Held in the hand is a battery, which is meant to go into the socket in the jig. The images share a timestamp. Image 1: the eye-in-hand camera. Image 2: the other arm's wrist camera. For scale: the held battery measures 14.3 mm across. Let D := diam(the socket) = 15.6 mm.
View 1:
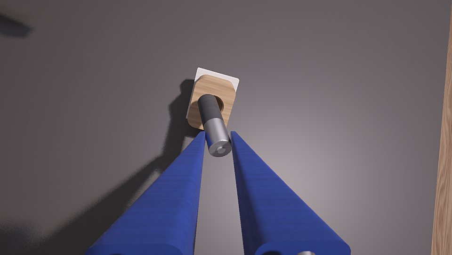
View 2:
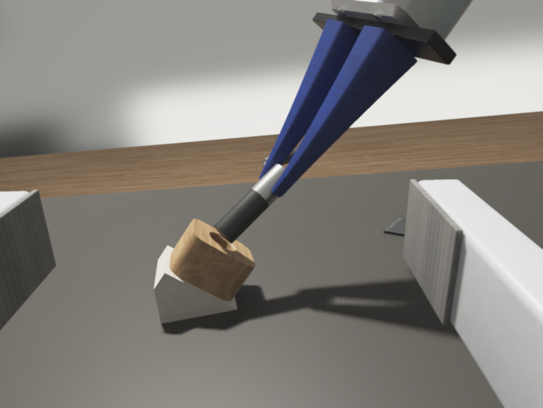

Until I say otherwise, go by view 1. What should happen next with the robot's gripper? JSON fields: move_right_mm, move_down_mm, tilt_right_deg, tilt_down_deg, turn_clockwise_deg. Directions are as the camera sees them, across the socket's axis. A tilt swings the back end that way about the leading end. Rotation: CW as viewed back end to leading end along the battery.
{"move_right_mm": 3.8, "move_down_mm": 4.9, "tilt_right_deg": -11, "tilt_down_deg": -20, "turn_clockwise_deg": 0}
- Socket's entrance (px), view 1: (212, 106)
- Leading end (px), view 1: (206, 101)
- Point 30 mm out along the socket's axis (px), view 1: (211, 118)
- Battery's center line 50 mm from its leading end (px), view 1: (220, 149)
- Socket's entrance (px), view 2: (222, 241)
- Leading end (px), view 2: (222, 235)
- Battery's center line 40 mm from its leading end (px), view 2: (272, 184)
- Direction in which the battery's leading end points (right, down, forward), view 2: [-0.69, 0.69, -0.21]
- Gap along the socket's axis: 4.5 mm
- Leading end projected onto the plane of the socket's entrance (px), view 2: (217, 241)
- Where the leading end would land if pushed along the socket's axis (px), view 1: (207, 100)
